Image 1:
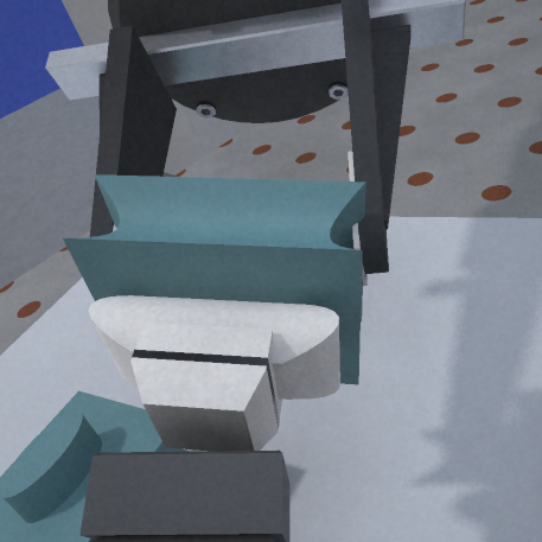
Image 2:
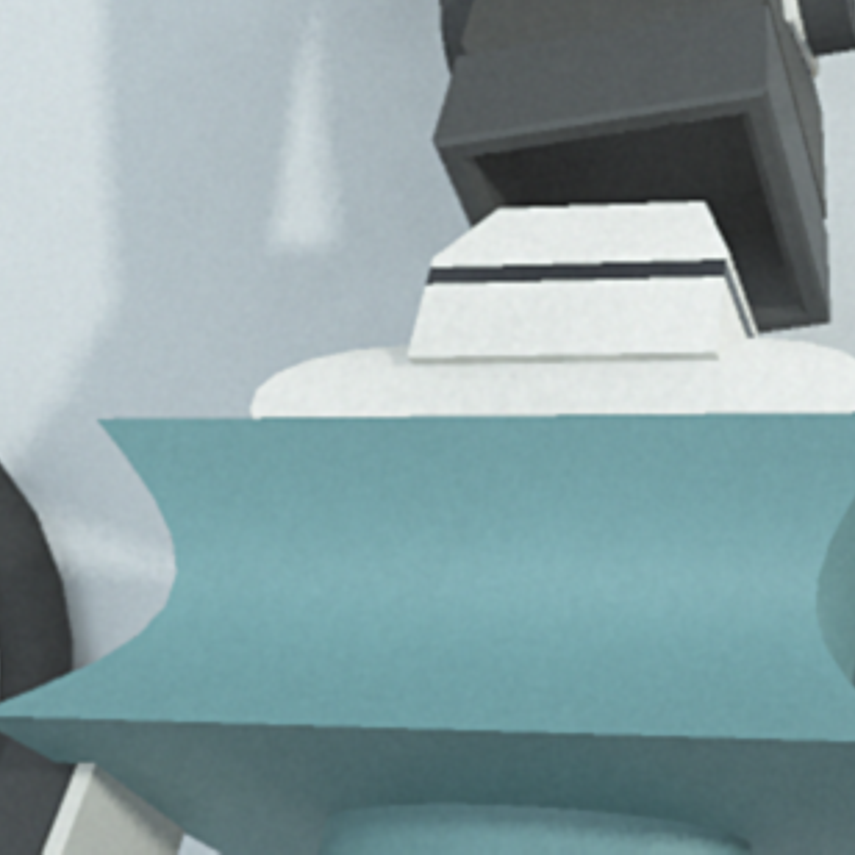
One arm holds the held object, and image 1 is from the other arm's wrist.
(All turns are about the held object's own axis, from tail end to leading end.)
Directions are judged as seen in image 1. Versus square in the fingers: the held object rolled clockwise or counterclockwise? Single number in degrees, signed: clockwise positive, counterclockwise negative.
7
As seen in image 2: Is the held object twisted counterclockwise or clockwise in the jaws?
Counterclockwise
